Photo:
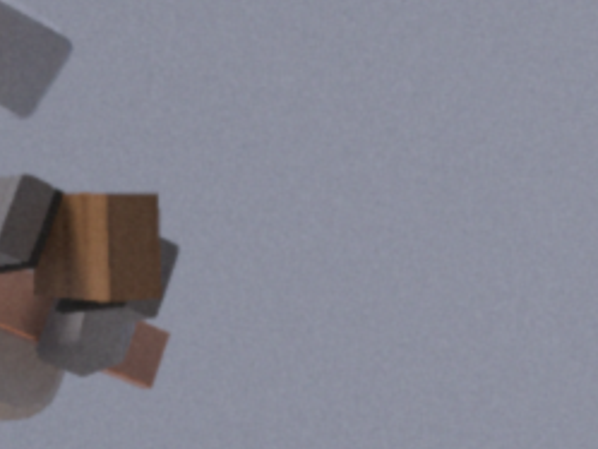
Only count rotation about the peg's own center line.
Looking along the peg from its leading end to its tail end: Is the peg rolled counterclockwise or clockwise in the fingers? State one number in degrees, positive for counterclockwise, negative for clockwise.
+26
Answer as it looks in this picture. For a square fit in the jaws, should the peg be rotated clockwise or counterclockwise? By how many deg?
Clockwise, 26 degrees
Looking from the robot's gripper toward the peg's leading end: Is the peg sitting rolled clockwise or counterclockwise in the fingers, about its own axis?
Clockwise
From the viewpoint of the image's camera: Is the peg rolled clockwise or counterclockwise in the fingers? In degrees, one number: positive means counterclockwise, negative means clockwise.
+26
